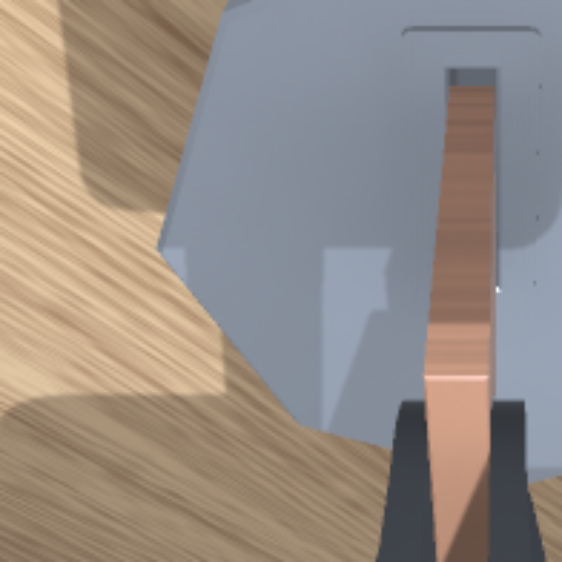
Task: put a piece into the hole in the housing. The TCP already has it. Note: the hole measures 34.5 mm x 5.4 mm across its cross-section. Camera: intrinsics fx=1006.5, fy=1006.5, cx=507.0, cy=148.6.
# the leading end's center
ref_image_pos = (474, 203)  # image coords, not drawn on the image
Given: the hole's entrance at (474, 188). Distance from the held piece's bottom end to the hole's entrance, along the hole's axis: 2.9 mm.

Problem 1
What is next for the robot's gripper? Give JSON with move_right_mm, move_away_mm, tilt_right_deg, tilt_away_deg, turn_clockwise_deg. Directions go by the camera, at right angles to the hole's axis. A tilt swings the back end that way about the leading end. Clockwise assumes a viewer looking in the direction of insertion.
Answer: {"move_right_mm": -0.1, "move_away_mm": 0.0, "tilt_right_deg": 0, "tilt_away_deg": 0, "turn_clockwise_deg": 0}

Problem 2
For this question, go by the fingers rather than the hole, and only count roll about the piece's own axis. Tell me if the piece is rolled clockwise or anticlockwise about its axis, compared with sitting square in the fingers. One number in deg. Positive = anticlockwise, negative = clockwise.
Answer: 0

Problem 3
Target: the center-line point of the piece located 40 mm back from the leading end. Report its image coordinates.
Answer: (463, 478)

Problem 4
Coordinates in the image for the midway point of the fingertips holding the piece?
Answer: (466, 421)

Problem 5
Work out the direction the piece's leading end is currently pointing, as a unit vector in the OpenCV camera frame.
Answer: [0.00, -0.58, 0.82]

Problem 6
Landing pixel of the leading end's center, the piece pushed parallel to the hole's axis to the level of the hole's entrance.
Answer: (475, 188)
